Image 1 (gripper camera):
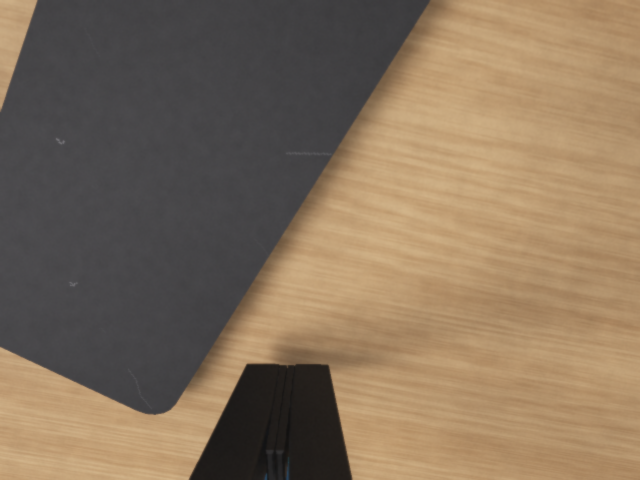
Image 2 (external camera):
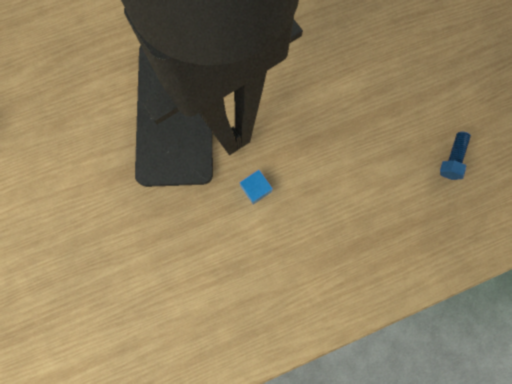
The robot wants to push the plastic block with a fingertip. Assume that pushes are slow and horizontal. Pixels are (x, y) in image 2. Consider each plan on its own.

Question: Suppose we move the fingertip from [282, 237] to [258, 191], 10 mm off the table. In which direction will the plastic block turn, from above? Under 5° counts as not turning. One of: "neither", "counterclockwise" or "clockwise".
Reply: neither

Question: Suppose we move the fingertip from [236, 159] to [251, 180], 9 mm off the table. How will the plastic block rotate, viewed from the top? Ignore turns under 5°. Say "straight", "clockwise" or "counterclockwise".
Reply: straight

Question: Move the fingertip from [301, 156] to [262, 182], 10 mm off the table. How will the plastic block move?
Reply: It slides along with almost no turn.
